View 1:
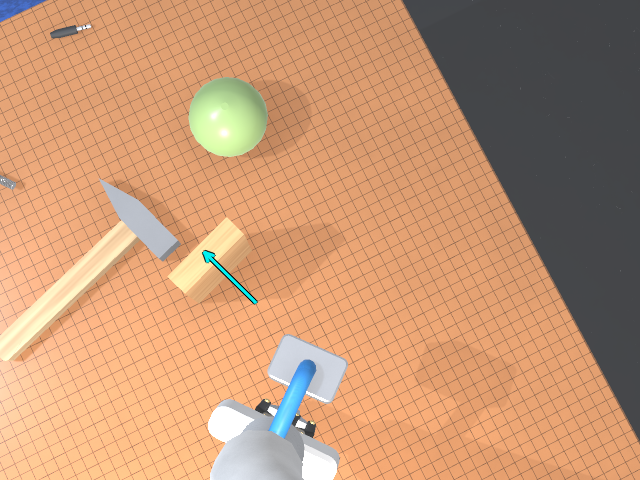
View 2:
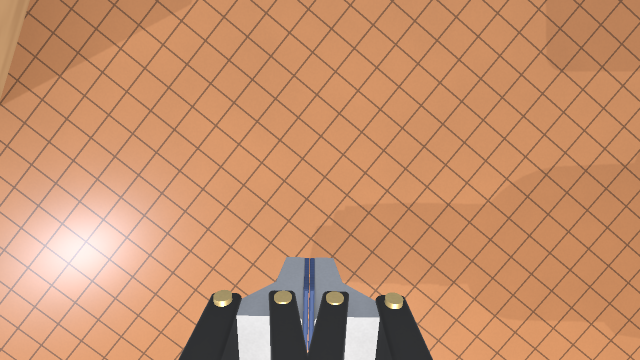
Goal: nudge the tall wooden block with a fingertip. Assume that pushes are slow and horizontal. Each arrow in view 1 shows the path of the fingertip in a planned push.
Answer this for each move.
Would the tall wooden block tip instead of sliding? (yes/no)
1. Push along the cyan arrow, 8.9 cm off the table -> yes
